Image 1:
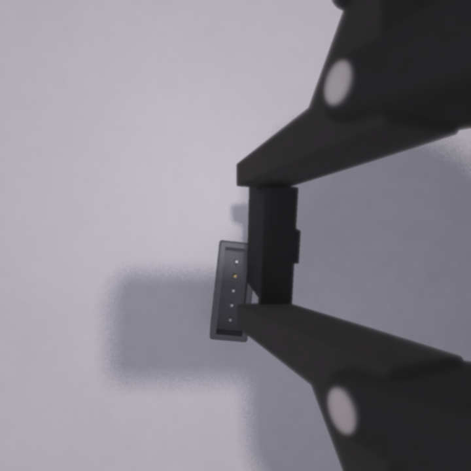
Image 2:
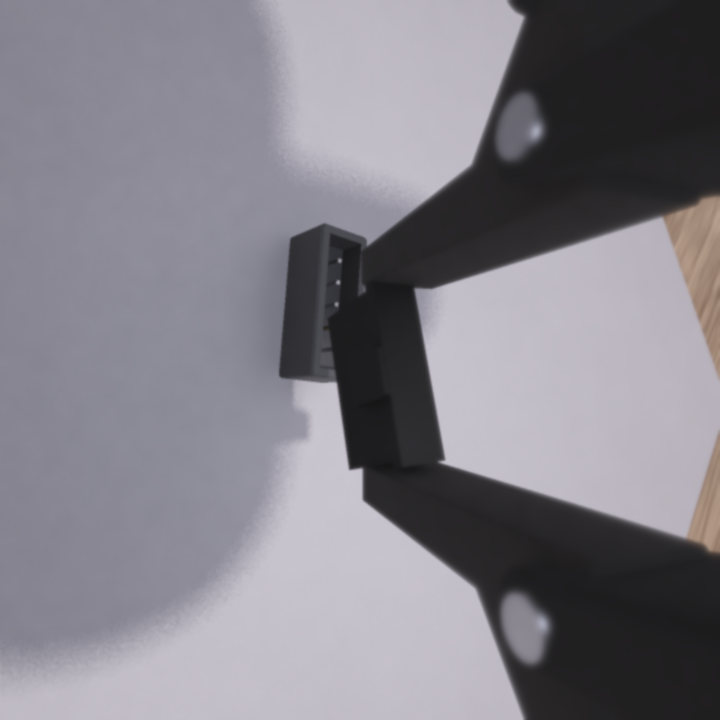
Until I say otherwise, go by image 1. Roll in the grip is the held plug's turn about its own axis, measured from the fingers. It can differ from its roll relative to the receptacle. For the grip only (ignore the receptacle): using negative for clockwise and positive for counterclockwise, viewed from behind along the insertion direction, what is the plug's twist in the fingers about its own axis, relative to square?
1.5°
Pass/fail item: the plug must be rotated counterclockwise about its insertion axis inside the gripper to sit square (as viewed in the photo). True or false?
False
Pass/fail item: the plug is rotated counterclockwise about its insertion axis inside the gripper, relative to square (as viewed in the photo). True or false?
True
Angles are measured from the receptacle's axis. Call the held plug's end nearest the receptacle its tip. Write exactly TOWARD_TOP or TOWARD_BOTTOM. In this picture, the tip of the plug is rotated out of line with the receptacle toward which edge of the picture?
TOWARD_TOP
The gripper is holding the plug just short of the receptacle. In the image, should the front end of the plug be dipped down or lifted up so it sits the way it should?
down
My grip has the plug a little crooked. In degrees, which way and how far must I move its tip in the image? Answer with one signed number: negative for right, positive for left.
-7.9°
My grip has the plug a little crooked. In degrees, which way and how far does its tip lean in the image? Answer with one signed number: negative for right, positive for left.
7.9°
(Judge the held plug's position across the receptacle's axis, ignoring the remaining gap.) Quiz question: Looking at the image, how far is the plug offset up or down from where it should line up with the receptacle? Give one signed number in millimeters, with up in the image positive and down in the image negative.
+16 mm
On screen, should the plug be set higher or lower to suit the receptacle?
lower
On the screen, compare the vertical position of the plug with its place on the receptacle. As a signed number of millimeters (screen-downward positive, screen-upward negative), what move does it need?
+16 mm
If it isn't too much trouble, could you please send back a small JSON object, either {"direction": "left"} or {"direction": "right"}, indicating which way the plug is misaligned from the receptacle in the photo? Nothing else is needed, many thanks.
{"direction": "right"}
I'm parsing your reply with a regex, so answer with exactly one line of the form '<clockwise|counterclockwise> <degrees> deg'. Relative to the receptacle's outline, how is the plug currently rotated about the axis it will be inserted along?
counterclockwise 6.9 deg
